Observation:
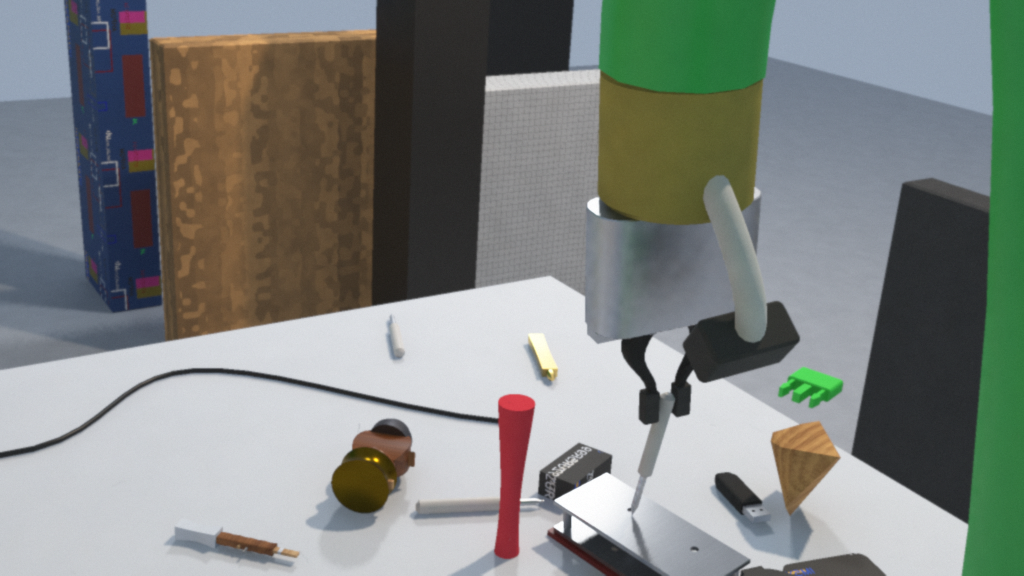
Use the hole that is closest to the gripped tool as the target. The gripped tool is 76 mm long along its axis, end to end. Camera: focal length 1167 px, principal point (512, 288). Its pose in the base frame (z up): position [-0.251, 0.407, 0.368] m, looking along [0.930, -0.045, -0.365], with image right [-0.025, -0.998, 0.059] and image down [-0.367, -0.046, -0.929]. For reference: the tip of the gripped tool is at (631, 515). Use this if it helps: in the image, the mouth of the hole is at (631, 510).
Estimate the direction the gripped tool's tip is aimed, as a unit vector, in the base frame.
[0.01, 0.16, -0.99]

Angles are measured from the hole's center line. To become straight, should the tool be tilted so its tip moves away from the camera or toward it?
It should be tilted so its tip moves away from the camera.

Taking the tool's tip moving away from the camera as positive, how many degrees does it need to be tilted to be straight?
4°

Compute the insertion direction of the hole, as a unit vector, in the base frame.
[0.06, -0.07, -1.00]

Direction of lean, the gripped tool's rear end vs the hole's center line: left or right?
Right

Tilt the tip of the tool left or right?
Right

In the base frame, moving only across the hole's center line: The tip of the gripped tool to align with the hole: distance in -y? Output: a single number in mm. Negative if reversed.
0.3

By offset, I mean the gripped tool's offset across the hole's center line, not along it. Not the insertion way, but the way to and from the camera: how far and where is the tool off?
4.9 mm too close to the camera

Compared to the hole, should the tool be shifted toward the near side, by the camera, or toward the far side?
Toward the far side, 4.9 mm.

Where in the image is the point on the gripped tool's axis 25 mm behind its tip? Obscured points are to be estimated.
(643, 476)

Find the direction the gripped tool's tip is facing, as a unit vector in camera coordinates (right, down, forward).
[-0.22, 0.91, 0.37]

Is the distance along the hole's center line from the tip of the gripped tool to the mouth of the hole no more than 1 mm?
Yes

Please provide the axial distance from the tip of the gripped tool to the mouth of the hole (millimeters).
0.2

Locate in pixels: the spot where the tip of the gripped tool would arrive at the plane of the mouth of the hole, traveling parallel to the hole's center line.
(631, 515)
